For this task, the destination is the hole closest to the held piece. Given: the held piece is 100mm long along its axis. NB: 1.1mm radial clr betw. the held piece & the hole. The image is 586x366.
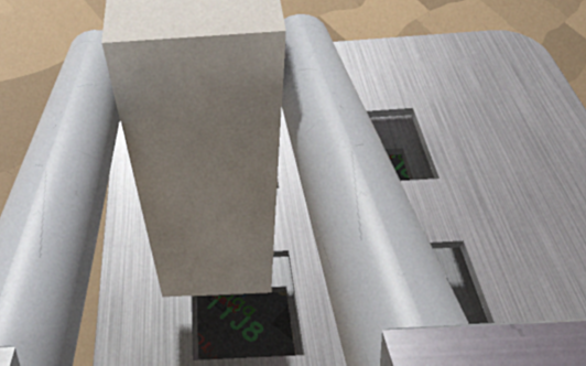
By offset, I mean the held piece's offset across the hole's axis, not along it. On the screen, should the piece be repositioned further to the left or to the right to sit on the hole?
It should be repositioned further to the right.

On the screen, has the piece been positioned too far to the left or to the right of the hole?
It has been positioned too far to the left.

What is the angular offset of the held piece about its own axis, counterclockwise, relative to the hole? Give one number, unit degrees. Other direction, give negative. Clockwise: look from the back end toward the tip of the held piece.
0

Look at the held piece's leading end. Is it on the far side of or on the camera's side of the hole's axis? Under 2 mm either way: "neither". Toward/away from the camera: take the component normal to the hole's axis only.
far side

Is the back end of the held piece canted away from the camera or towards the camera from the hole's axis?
towards

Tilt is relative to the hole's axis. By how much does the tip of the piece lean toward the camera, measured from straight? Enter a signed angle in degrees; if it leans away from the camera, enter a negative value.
-2°

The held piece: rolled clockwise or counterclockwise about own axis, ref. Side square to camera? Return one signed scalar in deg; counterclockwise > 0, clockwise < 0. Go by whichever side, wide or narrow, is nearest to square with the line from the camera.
-2
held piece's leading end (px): (213, 243)
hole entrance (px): (243, 302)
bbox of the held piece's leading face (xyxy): [162, 195, 271, 297]
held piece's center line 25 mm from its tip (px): (209, 198)
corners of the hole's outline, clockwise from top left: (189, 255), (288, 250), (304, 355), (192, 360)
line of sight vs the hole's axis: 24°
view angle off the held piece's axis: 27°
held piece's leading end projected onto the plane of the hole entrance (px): (217, 278)
